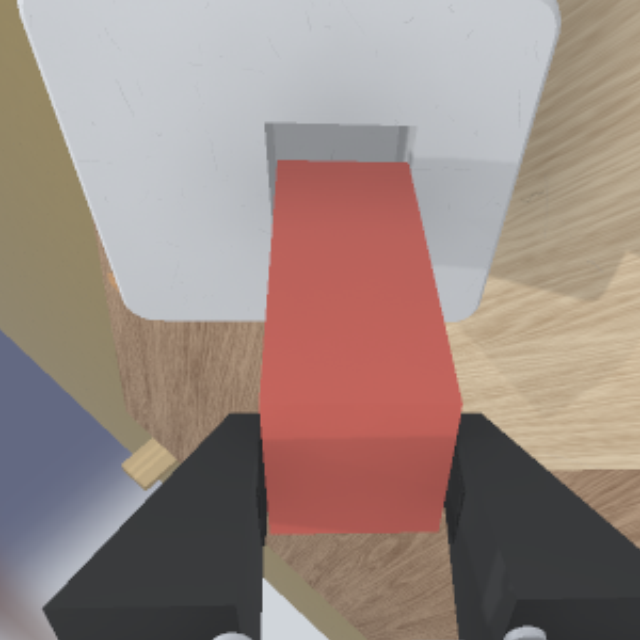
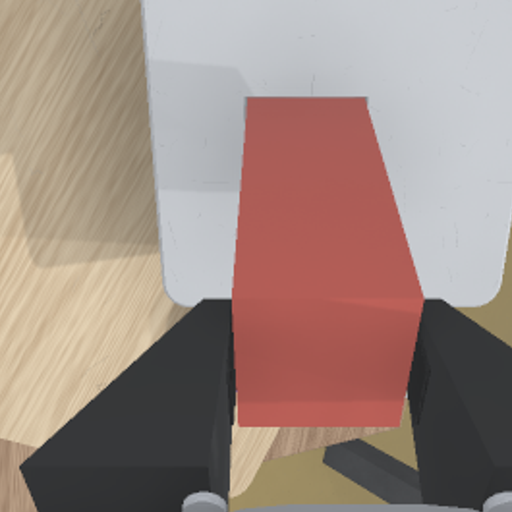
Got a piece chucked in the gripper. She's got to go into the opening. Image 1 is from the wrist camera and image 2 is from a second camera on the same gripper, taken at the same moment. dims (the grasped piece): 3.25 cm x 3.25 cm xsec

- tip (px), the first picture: x=342, y=224
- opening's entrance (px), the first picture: x=339, y=188
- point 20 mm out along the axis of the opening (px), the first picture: x=341, y=243
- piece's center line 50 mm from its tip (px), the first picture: x=349, y=335
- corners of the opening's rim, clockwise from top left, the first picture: x=264, y=122, x=417, y=126, x=401, y=242, x=273, y=240
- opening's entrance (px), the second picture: x=304, y=160
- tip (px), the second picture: x=304, y=152
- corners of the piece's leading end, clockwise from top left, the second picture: x=247, y=97, x=364, y=97, x=354, y=202, x=250, y=202
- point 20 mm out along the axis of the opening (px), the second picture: x=307, y=172
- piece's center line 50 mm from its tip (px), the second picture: x=312, y=245
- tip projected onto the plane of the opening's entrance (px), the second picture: x=302, y=148
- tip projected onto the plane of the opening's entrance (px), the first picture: x=341, y=199
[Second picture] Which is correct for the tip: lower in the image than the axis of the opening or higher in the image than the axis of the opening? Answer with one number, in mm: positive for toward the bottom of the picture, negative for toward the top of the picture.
-4
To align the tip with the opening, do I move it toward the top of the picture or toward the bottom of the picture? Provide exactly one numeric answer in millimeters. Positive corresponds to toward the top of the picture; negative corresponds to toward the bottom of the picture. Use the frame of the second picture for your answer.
-4
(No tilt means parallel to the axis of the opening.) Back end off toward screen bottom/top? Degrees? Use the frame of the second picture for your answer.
Toward screen bottom, 16°
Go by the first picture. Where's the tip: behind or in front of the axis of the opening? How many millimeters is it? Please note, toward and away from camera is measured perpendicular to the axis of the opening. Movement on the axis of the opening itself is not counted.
behind, 4 mm
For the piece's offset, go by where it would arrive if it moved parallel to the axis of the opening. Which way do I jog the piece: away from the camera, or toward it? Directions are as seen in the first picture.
toward
